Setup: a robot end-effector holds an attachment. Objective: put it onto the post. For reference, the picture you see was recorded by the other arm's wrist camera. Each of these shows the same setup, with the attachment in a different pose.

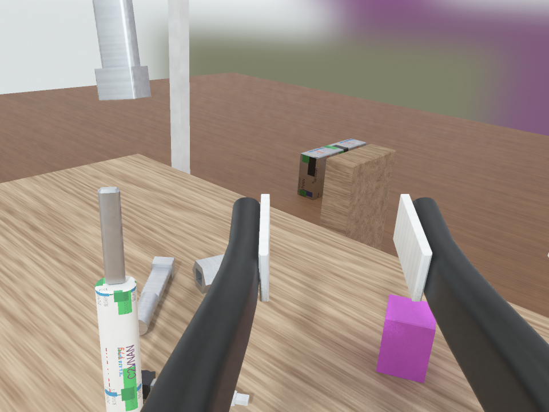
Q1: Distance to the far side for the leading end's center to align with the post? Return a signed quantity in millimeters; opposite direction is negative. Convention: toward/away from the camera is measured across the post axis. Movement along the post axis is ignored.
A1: -1.2
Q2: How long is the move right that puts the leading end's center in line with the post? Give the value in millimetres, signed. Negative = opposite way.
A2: -7.8
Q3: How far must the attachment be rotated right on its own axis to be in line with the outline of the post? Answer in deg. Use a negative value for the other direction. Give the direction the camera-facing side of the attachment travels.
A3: 33
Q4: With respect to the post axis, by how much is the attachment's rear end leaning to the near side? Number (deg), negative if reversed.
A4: -9
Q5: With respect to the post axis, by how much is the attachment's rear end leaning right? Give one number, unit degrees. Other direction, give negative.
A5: -4

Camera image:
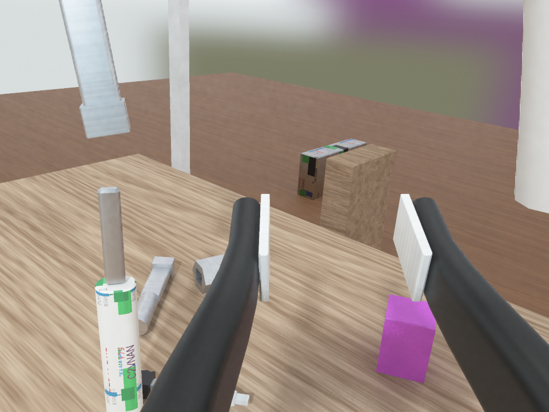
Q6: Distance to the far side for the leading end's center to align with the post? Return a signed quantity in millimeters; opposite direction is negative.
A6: 0.6
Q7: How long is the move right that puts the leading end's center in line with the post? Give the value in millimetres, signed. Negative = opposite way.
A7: -1.6
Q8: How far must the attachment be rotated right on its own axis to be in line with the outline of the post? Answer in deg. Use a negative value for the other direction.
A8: 1
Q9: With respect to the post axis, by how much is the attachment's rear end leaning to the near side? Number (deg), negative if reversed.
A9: -4
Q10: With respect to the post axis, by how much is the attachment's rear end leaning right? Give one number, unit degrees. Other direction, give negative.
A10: -8

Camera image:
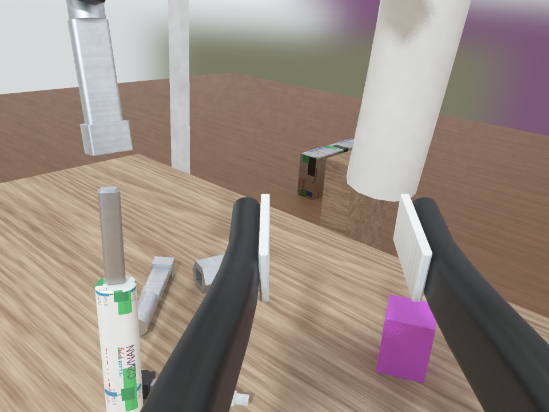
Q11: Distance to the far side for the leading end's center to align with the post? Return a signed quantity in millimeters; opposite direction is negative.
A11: -1.9
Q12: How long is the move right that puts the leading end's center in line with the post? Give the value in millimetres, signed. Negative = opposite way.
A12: -1.0
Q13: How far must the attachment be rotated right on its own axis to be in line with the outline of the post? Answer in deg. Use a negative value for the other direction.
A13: -18
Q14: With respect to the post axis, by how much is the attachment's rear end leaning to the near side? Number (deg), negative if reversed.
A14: -11
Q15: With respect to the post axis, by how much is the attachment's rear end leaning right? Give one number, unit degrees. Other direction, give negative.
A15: -5
